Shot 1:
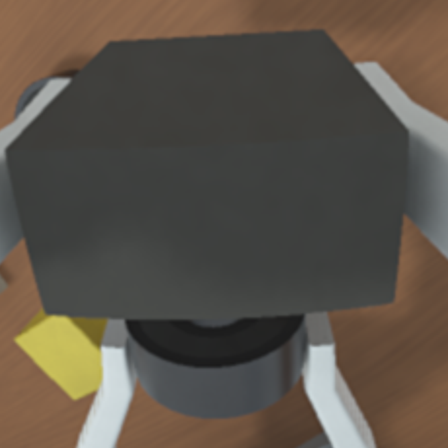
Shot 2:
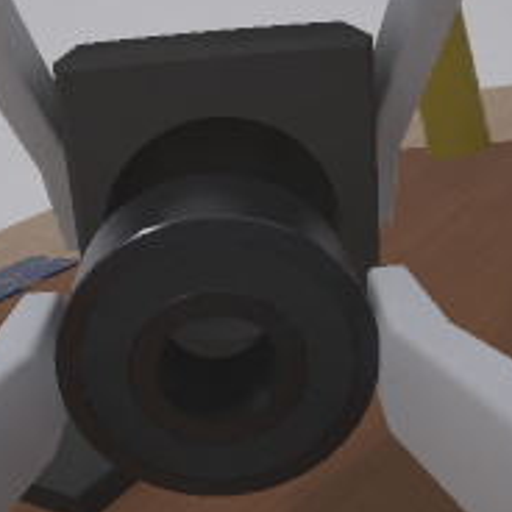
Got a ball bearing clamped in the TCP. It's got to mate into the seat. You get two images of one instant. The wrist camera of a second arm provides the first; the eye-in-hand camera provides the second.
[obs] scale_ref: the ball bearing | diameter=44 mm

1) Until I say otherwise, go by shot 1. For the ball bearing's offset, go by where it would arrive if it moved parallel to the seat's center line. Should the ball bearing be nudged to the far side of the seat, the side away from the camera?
No

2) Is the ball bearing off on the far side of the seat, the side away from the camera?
Yes

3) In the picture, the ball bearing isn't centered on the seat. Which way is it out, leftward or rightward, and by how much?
Leftward, 1.9 mm

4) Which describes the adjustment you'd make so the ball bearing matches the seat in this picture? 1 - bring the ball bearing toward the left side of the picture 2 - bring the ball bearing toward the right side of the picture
2
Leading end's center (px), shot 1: [214, 304]
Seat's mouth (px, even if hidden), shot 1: [215, 219]
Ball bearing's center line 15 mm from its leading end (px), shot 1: [218, 346]
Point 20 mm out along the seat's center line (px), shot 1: [221, 290]
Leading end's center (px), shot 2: [215, 310]
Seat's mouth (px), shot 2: [222, 234]
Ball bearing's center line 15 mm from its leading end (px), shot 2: [217, 358]
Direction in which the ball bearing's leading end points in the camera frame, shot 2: [-0.02, -0.33, 0.94]
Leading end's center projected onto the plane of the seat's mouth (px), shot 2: [212, 248]
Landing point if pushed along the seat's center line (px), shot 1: [206, 213]
